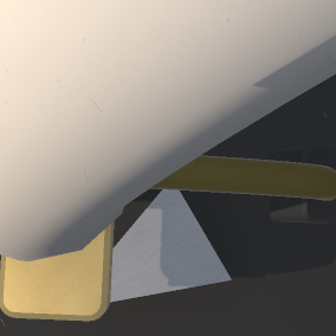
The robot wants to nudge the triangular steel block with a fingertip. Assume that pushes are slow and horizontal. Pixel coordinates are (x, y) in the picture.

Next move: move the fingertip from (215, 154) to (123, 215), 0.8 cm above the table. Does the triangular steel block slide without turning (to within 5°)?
No.
